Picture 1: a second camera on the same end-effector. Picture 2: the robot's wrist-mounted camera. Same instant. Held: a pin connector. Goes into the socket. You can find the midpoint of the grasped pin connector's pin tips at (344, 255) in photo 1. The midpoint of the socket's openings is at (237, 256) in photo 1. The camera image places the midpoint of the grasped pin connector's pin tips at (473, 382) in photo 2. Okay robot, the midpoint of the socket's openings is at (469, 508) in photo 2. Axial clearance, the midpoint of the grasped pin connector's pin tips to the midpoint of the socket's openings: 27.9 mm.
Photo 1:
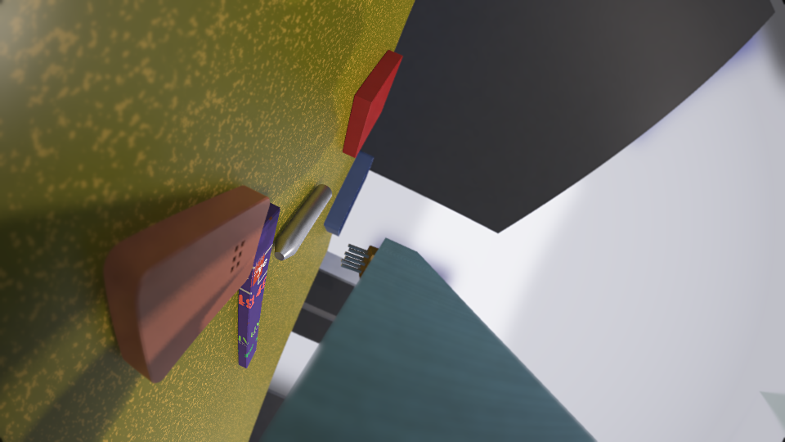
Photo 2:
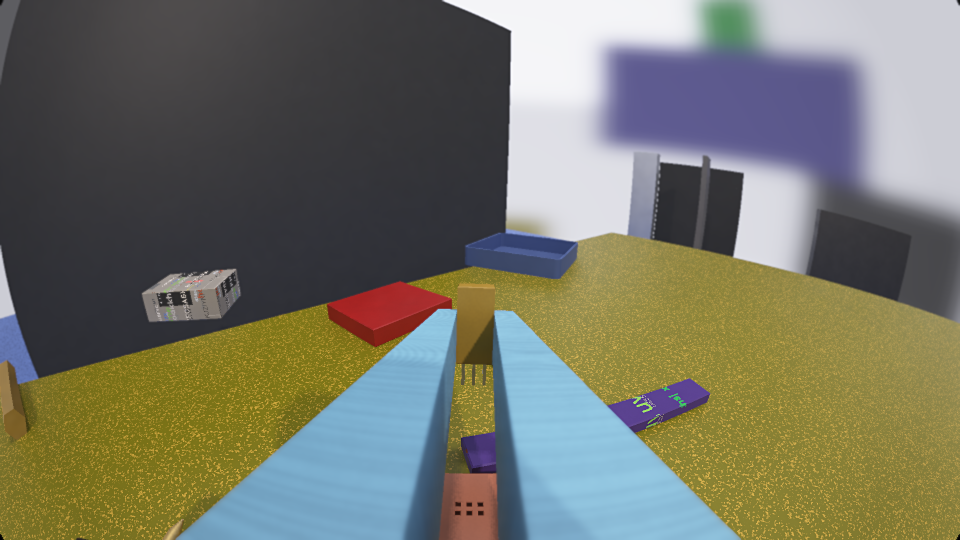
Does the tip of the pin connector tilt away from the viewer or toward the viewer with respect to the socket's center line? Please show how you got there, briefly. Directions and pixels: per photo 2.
Tip at (473, 382)
30 mm back along its center line: (476, 294)
If it were straight, that would be at (475, 300)
The difference has a component of 6.9 px away from the viewer
At about 1.16 px/mm, that's 6.9 / 1.16 = 5.9 mm
Its tail end leans asin(5.9 / 30) = 11° that way, so its tip points toward the viewer
So: toward
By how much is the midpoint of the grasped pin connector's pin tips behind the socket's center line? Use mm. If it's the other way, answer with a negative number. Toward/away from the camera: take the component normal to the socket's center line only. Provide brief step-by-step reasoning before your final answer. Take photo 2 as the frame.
Photo 2: tip at (473, 382), socket at (469, 508)
Photo 1: tip at (344, 255), socket at (237, 256)
Let g be the gap along the axis, d the offset away from photo 2's camera, and s the offset to the right in photo 2
s ≈ 0.5 mm
In photo 2 it looks 42.1 mm out along the axis: 0.55 g + 0.83 d = 42.1
In photo 1 it looks 34.9 mm out along the axis: 0.95 g + 0.26 d + 0.19 s = 34.9
Solving: g = 27.8 mm, d = 32.3 mm
So: 32.3
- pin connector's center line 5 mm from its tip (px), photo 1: (357, 259)
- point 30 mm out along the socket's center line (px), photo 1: (333, 303)
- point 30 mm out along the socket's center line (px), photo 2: (470, 445)
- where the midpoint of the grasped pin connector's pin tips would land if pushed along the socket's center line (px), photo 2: (472, 440)
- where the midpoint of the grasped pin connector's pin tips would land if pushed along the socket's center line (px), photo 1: (278, 223)
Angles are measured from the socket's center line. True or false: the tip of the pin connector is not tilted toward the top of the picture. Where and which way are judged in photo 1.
True
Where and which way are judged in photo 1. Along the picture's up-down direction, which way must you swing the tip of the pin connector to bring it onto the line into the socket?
Upward
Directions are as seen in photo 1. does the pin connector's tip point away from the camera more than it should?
no
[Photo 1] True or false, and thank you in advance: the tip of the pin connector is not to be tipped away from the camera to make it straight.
False
